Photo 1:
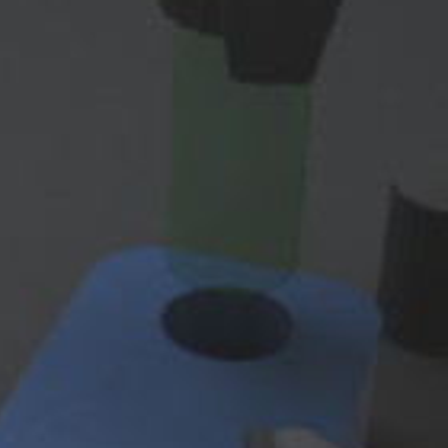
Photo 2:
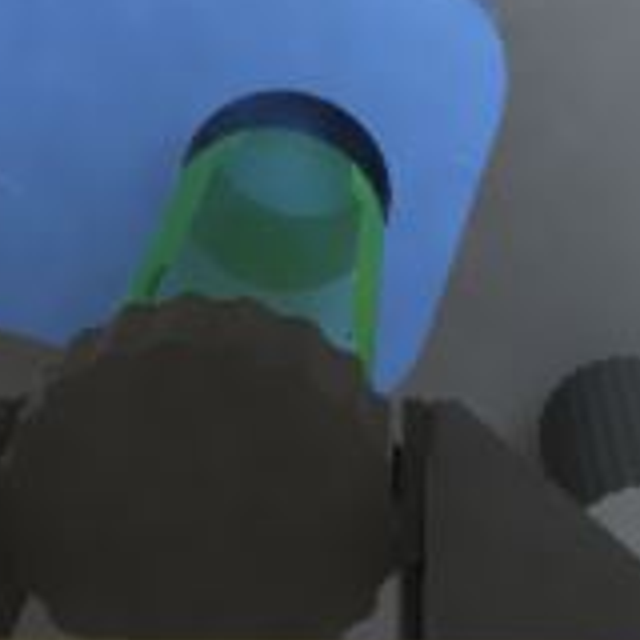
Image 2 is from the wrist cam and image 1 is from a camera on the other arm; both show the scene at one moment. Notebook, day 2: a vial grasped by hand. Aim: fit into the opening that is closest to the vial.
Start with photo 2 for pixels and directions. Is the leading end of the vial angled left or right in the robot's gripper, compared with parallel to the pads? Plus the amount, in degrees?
0 degrees

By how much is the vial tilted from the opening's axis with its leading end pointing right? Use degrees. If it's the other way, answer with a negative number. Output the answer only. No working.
0
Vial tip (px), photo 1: (230, 264)
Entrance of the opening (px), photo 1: (228, 322)
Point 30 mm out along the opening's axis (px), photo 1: (240, 145)
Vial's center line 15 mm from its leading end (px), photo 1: (236, 175)
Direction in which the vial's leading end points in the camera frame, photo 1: [0.00, 0.81, 0.58]
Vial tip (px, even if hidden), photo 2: (276, 229)
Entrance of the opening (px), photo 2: (285, 194)
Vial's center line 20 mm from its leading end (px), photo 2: (251, 324)
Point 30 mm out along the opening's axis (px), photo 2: (249, 327)
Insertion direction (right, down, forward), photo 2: [0.01, -0.45, 0.89]
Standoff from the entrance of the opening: 10.1 mm
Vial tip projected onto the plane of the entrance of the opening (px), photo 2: (286, 191)
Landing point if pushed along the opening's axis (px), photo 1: (226, 321)

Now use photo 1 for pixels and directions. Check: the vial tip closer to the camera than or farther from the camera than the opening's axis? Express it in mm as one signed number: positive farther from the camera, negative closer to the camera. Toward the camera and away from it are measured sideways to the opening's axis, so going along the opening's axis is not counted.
+0.1
